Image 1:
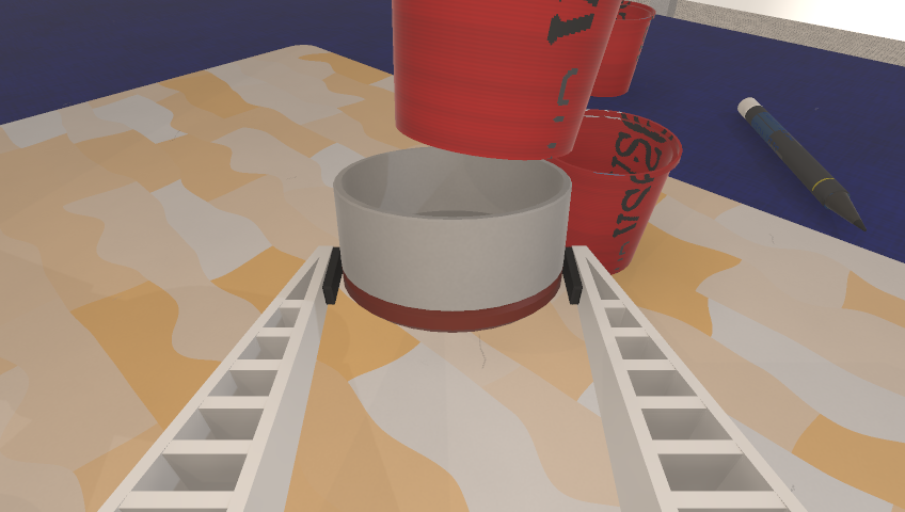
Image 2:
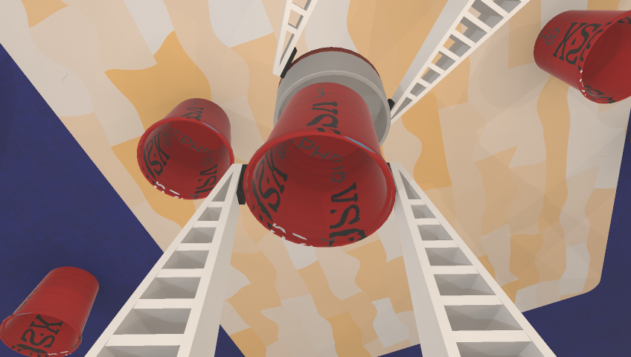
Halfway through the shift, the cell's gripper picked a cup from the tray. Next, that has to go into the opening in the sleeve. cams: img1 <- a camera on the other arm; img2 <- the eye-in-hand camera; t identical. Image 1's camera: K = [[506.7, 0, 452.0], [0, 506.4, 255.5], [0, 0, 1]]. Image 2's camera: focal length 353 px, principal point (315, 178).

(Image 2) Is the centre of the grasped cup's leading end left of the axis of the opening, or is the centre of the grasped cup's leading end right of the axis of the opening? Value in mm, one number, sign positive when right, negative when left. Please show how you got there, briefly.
Leading end at (327, 124), opening at (332, 125)
Gap along the axis ≈ 11.4 mm
Pushed straight in, it lands at (326, 109)
Its miss has a component of 4.7 px left
Scale that way ≈ 2.17 px/mm
Offset = 4.7 / 2.17 = 2.2 mm
Final answer: -2.2
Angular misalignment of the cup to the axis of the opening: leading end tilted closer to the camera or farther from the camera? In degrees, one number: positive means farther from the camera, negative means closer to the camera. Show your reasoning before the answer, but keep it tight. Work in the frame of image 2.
If it were straight, the cup would be seen about 34° from end-on
It's seen about 30° from end-on
Its rear end leans 34 - 30 = 4° closer to the camera, so its leading end points farther from the camera
Final answer: 4
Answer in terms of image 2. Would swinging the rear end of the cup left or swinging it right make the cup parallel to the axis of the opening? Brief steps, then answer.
Leading end at (327, 124)
30 mm back along its center line: (321, 165)
If it were straight, that would be at (329, 170)
The difference has a component of 7.4 px left
At about 2.75 px/mm, that's 7.4 / 2.75 = 2.7 mm
Its rear end leans asin(2.7 / 30) = 5° that way, so its leading end points right
Final answer: right
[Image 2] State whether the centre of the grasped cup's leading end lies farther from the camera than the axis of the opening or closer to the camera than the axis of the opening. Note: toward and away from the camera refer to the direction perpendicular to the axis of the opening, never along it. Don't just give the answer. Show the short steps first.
Image 2: leading end at (327, 124), opening at (332, 125)
Image 1: leading end at (484, 132), opening at (452, 175)
Let g be the gap along the axis, d the offset away from image 2's camera, and s the offset to the right in image 2
s ≈ -2.2 mm
In image 2 it looks -0.9 mm out along the axis: 0.56 g + 0.83 d + 0.01 s = -0.9
In image 1 it looks 9.0 mm out along the axis: 0.95 g + 0.25 d - 0.17 s = 9.0
Solving: g = 11.4 mm, d = -8.7 mm
Final answer: closer
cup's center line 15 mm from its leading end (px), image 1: (494, 58)
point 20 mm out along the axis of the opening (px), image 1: (452, 86)
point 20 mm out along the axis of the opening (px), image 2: (334, 152)
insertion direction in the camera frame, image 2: [-0.01, -0.68, 0.74]
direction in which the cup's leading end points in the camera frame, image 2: [0.09, -0.62, 0.78]
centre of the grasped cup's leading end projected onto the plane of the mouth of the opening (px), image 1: (482, 183)
